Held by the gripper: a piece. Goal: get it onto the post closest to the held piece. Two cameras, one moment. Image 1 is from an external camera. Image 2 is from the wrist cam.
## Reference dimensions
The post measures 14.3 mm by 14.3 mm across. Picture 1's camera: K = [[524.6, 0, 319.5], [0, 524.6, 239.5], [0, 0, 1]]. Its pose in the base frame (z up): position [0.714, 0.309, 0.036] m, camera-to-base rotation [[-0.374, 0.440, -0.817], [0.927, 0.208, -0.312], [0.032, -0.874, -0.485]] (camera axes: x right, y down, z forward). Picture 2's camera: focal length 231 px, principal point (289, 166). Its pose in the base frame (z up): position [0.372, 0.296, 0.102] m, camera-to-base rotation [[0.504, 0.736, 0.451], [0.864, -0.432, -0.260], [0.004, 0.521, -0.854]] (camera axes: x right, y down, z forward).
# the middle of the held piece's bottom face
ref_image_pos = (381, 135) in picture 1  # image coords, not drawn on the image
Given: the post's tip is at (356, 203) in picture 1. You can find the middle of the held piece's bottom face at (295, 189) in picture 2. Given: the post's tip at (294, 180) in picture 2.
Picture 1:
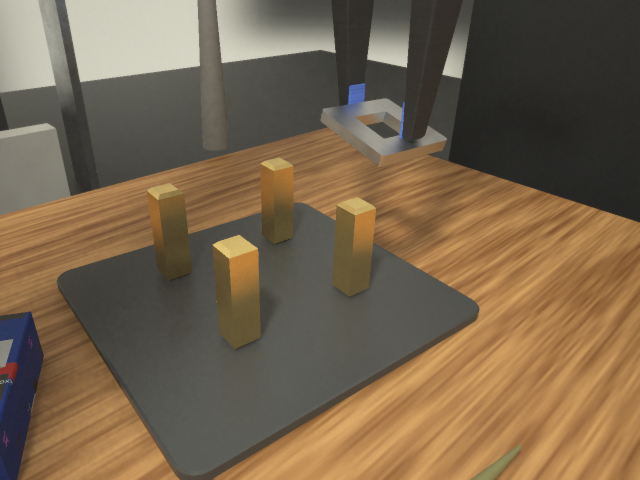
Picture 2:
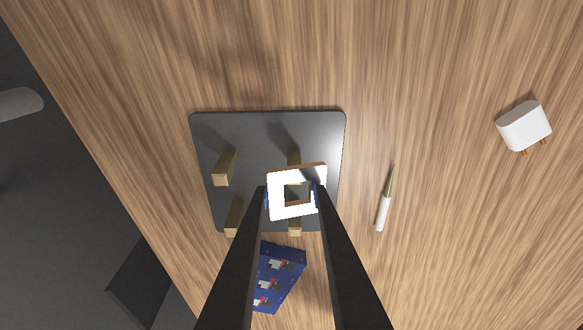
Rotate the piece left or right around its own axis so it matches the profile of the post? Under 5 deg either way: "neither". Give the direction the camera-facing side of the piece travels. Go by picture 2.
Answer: neither

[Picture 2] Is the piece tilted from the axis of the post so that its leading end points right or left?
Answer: Left

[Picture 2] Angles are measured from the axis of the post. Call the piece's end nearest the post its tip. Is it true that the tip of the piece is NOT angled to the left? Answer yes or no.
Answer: no

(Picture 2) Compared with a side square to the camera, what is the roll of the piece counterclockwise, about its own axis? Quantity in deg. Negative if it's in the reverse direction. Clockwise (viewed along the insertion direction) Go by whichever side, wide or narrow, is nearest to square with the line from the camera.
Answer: -20

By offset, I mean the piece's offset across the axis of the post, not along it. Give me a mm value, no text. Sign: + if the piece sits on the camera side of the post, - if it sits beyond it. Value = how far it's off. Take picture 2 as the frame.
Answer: 13.8

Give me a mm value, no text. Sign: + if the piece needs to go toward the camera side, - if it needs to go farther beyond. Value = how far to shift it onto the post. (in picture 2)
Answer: -13.8

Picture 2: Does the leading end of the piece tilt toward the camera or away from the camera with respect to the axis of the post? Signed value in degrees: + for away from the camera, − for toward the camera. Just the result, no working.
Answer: 0
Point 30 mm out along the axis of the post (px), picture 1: (360, 146)
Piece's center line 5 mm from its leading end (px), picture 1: (384, 126)
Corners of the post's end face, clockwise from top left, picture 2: (289, 175), (300, 175), (300, 184), (289, 184)
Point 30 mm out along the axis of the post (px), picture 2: (295, 200)
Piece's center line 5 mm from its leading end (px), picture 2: (297, 193)
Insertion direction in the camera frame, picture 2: [0.00, -0.52, 0.85]
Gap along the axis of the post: 33.0 mm
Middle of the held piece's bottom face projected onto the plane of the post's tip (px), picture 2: (294, 167)
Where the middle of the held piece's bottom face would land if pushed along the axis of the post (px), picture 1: (376, 196)
